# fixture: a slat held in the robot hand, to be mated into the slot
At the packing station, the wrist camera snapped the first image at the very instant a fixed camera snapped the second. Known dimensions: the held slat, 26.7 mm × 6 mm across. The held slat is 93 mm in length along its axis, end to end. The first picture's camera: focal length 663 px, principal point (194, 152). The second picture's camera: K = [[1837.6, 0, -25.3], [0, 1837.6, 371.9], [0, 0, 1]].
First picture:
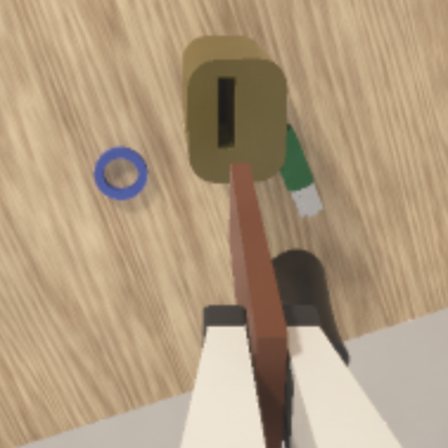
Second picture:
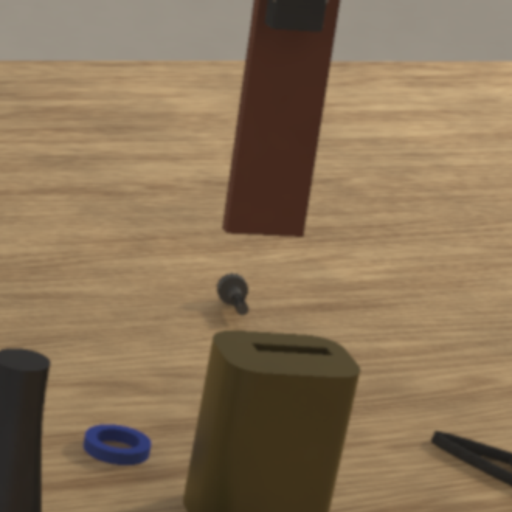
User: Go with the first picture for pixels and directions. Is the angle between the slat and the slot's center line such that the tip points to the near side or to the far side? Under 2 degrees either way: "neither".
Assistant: neither
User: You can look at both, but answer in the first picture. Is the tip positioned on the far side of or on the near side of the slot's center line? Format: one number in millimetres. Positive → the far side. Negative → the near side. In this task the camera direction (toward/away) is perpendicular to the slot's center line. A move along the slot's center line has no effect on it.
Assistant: 18
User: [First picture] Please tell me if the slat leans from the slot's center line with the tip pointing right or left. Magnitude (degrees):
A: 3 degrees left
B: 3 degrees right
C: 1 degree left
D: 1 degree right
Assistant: B
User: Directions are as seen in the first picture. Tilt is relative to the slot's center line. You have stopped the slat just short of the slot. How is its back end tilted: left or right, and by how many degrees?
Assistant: Left, 3°
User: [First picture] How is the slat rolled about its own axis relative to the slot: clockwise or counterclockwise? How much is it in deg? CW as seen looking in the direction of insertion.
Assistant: 1 degree clockwise
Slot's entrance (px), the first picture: (226, 113)
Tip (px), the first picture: (238, 201)
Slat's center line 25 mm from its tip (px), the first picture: (244, 236)
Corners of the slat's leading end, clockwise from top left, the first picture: (230, 162), (249, 162), (247, 239), (228, 239)
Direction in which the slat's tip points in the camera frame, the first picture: [0.00, -0.33, 0.94]
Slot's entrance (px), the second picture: (292, 349)
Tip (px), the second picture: (262, 233)
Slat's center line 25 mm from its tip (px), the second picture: (273, 160)
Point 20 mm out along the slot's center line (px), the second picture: (303, 295)
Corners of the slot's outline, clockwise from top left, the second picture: (252, 343), (327, 347), (333, 355), (257, 350)
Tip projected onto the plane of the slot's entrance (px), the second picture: (240, 346)
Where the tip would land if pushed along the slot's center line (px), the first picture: (226, 161)
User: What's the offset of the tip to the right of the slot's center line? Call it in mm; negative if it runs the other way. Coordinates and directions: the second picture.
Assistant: -18
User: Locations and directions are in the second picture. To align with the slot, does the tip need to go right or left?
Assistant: Right
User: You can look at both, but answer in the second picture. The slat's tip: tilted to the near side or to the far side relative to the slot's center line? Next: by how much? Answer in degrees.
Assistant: 2 degrees to the near side
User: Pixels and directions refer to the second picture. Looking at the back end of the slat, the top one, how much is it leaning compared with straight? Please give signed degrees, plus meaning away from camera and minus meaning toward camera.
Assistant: +2°
